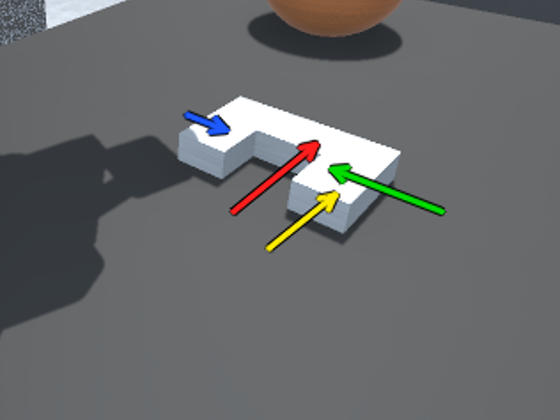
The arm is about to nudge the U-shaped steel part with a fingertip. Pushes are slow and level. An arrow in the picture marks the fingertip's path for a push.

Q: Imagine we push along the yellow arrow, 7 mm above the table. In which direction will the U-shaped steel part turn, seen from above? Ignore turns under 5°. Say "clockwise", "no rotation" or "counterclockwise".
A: counterclockwise
